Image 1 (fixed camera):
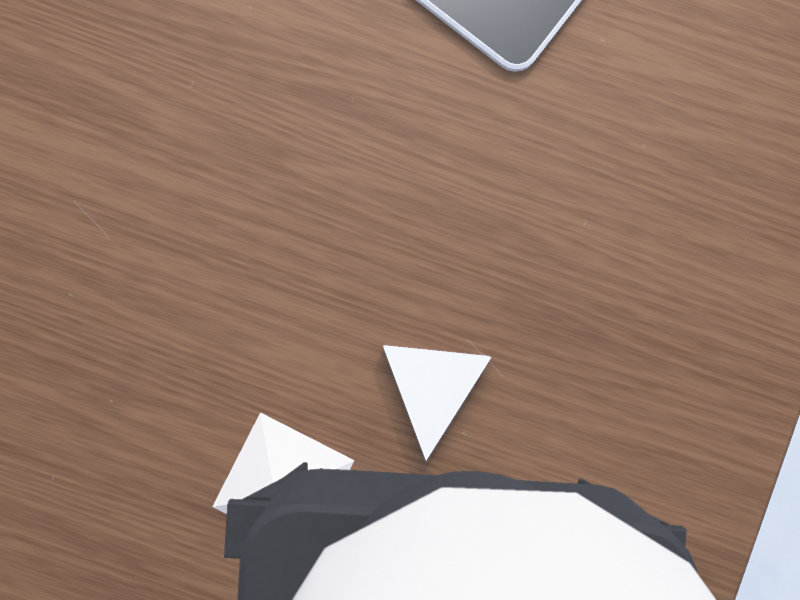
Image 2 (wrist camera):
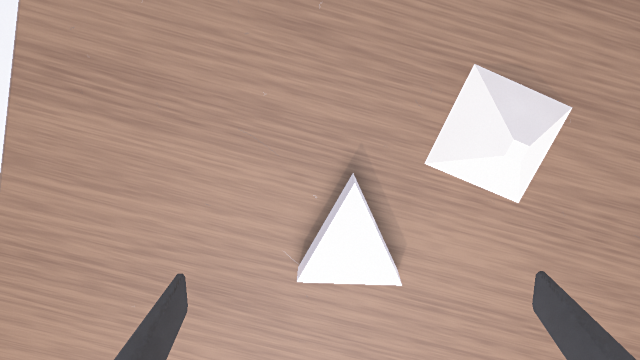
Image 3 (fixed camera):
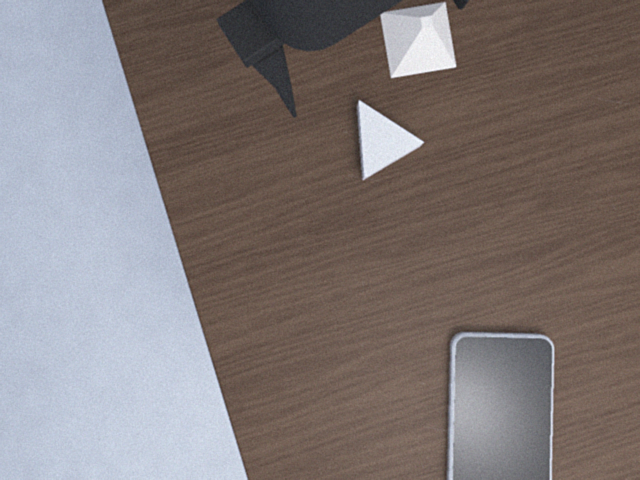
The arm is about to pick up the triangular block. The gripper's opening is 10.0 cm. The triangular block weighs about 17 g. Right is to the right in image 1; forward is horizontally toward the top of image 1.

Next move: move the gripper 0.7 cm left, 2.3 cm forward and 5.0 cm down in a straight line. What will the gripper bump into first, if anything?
Nothing
